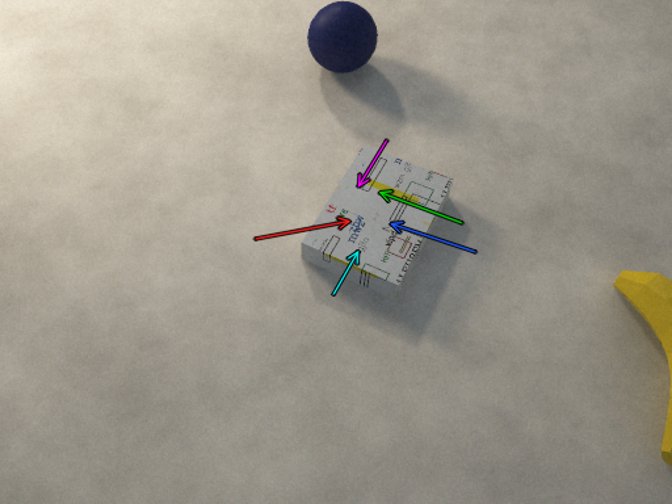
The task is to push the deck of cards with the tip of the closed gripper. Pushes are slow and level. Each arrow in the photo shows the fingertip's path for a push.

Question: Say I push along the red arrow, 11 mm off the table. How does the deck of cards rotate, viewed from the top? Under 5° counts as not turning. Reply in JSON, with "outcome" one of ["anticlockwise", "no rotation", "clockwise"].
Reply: {"outcome": "anticlockwise"}
